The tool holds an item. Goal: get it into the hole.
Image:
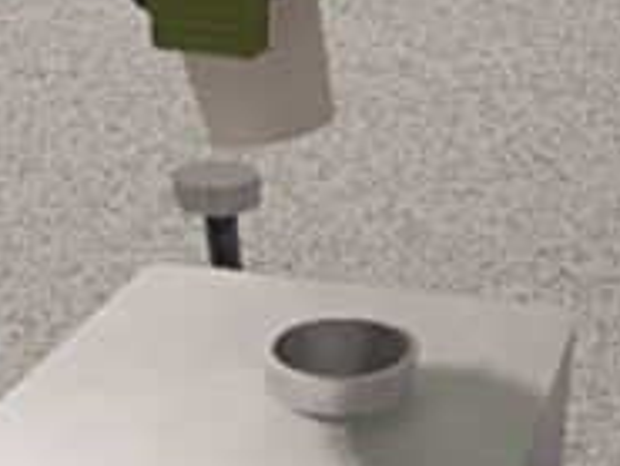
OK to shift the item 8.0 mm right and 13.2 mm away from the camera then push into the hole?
No. That move goes the wrong way. Tilt the item's back end 10° right, pivoting on its bottom. Shift the item 8.0 mm right and 13.2 mm toward the camera. Then guide it straight in.
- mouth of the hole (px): (340, 346)
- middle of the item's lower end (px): (272, 126)
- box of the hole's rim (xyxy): [271, 317, 409, 377]
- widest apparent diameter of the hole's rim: 138 px
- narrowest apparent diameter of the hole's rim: 60 px
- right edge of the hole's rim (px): (409, 344)
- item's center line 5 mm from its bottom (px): (263, 88)
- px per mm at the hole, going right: 6.7
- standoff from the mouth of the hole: 27.2 mm
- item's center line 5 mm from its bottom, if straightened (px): (269, 88)
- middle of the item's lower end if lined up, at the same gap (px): (332, 155)
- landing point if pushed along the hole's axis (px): (286, 311)
